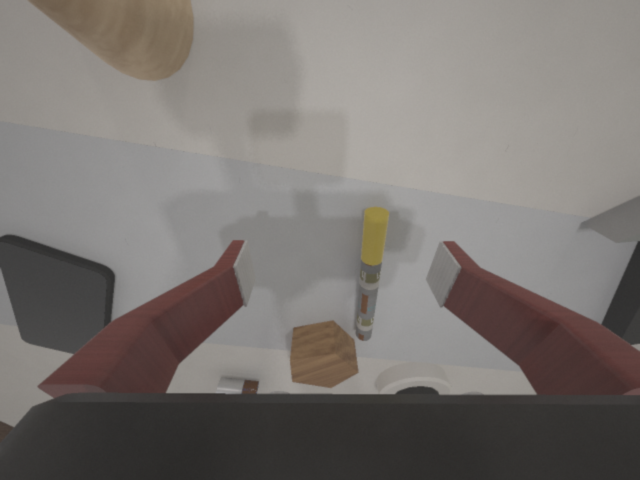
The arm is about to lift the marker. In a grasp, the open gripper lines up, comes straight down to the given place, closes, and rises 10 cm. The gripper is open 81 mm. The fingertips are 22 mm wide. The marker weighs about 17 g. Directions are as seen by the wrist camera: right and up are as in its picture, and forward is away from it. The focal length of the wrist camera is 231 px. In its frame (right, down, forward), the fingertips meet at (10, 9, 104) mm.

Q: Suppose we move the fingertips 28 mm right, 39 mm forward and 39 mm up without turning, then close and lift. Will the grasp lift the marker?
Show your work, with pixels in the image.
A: Open fingertips: (315, 191) and (446, 192)
Their height above the table: 11 mm
Way in: clear.
Between the pads: nothing. They close 4 mm to the side of it.
Answer: No
